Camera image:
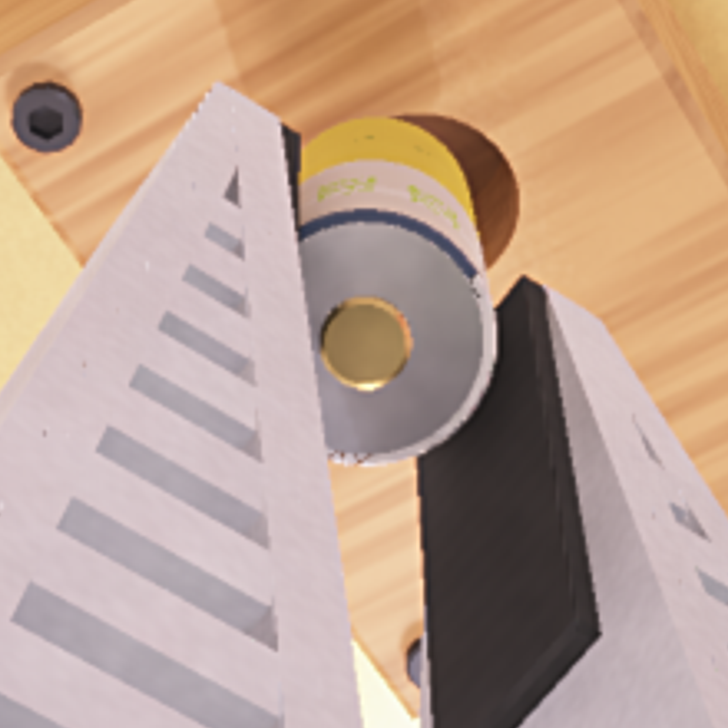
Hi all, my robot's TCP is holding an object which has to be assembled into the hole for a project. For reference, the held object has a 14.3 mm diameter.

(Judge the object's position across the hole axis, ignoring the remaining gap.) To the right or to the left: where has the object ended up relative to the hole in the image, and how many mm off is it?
To the left, 3.3 mm

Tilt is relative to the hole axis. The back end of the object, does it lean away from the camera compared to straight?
No

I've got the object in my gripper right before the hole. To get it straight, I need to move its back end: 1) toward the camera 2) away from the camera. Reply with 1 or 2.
2

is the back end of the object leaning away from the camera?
no

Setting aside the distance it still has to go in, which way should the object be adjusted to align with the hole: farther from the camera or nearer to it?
Farther

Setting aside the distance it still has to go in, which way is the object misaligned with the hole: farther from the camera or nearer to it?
Nearer
